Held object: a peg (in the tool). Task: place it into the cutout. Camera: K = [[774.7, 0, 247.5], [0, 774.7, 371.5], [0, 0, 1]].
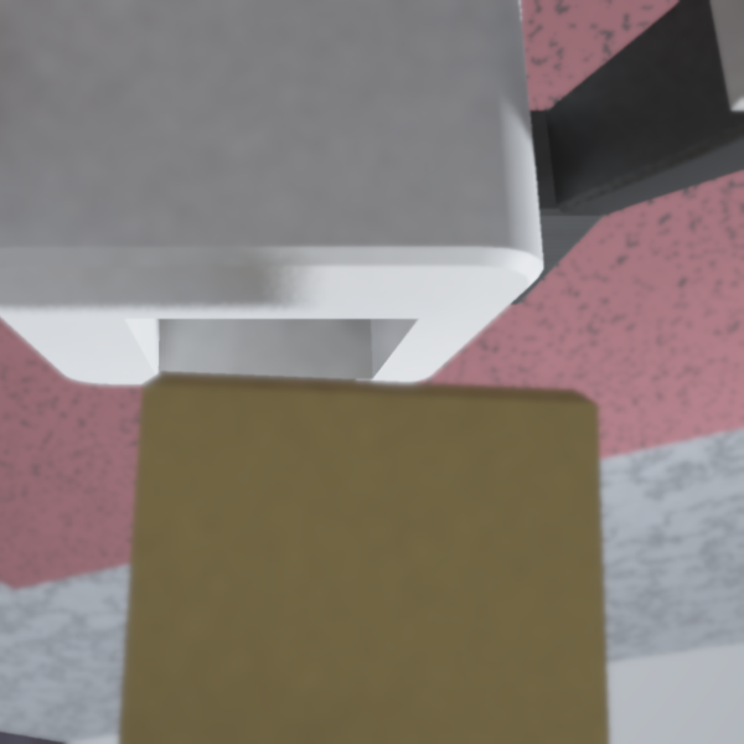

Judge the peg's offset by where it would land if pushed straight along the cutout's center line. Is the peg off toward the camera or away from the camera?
toward the camera
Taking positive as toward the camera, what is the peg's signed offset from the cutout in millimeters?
+30.9 mm
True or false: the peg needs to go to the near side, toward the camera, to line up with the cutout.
False
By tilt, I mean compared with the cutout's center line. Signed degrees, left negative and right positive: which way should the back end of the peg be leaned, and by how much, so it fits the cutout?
+3°
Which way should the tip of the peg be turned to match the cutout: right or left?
Left
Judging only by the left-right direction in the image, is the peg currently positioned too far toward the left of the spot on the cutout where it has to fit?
No
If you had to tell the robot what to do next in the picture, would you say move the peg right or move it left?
I'd say move it left.
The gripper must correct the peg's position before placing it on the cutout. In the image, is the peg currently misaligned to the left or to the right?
To the right
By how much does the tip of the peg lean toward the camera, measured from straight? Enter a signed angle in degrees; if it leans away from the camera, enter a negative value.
2°
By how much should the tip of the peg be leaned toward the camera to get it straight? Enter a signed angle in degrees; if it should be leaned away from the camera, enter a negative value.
-2°
